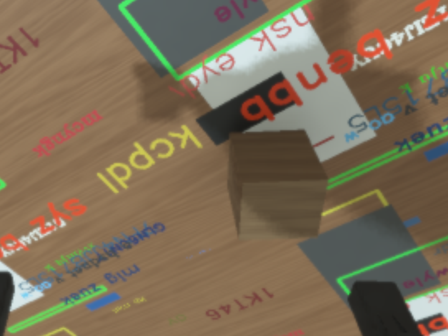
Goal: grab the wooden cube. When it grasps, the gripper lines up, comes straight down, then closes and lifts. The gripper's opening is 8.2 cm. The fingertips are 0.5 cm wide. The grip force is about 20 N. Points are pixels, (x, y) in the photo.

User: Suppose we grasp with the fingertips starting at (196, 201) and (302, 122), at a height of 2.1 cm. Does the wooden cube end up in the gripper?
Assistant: No
